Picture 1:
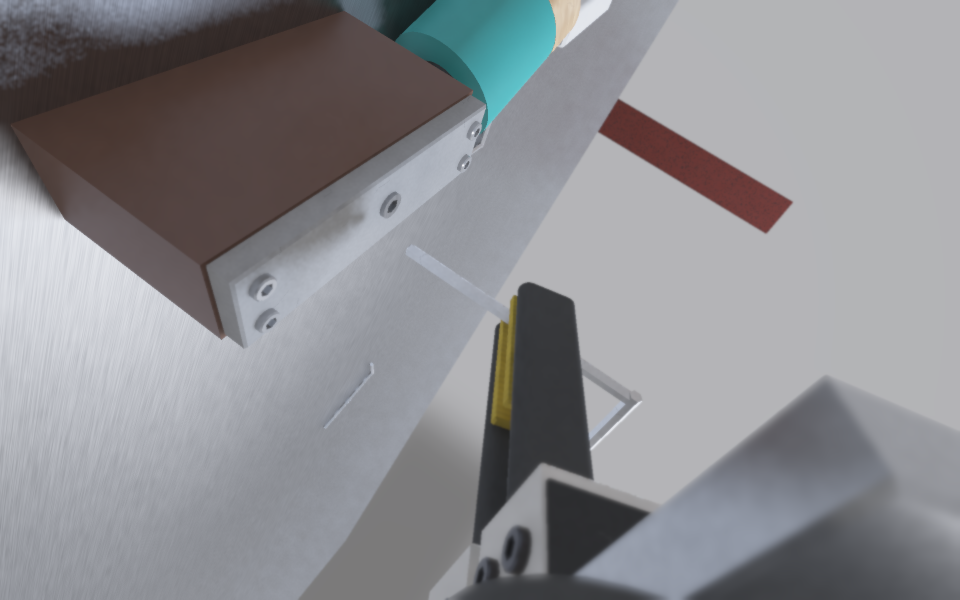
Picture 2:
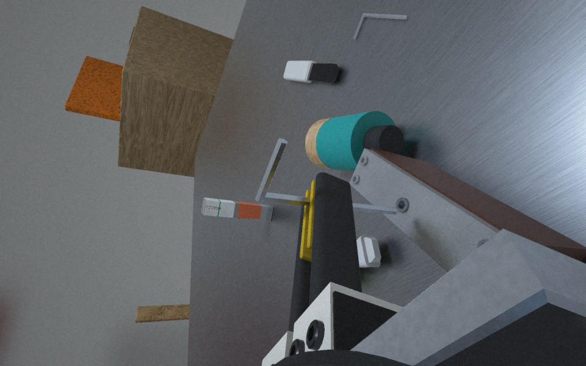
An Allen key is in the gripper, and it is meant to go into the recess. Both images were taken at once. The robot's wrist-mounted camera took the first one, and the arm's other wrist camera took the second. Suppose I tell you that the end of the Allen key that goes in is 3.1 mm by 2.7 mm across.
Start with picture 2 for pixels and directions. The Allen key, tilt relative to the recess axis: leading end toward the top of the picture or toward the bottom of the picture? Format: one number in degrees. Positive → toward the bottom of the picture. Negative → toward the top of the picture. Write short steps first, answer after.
Leading end at (395, 211)
50 mm back along its center line: (285, 198)
If it were straight, that would be at (285, 196)
The difference has a component of 2.1 px toward the bottom of the picture
At about 3.01 px/mm, that's 2.1 / 3.01 = 0.7 mm
Its back end leans asin(0.7 / 50) = 1° that way, so its leading end points toward the top of the picture
Final answer: -1
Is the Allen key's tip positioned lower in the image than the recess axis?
yes
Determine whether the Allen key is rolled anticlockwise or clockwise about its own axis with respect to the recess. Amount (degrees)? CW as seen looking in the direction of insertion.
Unclear from this view: somewhere between 16° clockwise and 18° anticlockwise. A closer look or another angle would help.
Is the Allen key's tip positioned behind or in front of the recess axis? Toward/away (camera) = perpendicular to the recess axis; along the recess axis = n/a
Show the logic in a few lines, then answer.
Picture 2: leading end at (395, 211), recess at (401, 204)
Picture 1: leading end at (408, 249), recess at (392, 206)
Let g be the gap along the axis, d the offset away from picture 2's camera, and s the offset downward in picture 2
s ≈ 3.0 mm
In picture 2 it looks 2.1 mm out along the axis: 0.68 g + 0.73 d - 0.01 s = 2.1
In picture 1 it looks 5.9 mm across the axis (down is positive): -0.96 d - 0.29 s = 5.9
Solving: g = 10.7 mm, d = -7.1 mm
Final answer: in front
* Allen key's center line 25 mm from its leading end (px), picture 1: (499, 310)
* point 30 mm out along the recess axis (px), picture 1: (495, 275)
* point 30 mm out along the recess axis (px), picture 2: (347, 197)
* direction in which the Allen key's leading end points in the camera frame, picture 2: [0.89, 0.13, 0.45]
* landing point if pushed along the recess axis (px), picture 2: (413, 213)
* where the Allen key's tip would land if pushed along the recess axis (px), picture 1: (371, 223)
